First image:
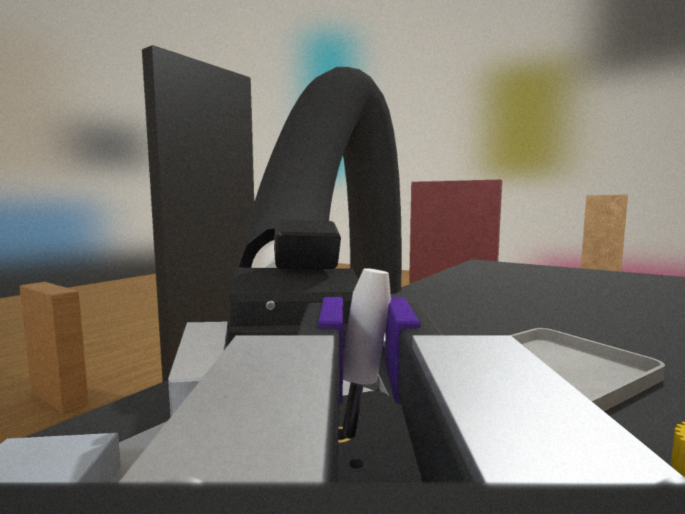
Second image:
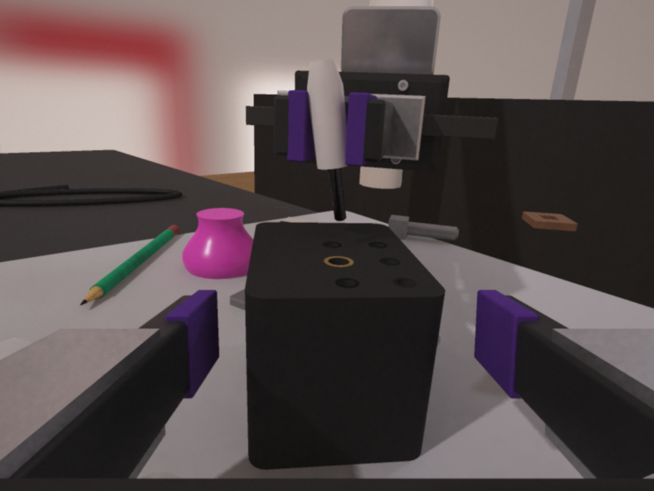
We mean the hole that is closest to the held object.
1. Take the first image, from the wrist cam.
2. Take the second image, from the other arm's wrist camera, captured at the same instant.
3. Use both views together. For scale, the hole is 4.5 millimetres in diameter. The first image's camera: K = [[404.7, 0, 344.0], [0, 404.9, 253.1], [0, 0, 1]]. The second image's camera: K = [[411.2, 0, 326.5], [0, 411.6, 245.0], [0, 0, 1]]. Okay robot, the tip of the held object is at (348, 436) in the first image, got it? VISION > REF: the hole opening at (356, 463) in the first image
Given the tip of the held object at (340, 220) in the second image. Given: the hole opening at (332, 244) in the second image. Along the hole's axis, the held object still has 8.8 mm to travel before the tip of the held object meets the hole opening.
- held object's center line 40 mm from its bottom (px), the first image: (370, 301)
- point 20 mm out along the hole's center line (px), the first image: (356, 399)
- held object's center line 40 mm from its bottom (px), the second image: (325, 92)
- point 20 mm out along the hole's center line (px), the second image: (335, 186)
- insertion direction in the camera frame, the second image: [-0.04, 0.95, 0.32]
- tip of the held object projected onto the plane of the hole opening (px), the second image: (339, 245)
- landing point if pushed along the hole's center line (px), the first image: (348, 464)
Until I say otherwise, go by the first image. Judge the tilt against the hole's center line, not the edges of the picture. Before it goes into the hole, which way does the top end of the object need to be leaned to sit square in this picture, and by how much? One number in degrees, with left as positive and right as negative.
9.1°
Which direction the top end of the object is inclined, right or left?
It is inclined to the right.
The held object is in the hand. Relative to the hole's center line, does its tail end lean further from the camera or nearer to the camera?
further
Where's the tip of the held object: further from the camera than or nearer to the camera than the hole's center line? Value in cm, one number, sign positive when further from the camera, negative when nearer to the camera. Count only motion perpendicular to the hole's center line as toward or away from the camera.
-0.02
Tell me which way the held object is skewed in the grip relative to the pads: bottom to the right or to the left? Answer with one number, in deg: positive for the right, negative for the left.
-9.2
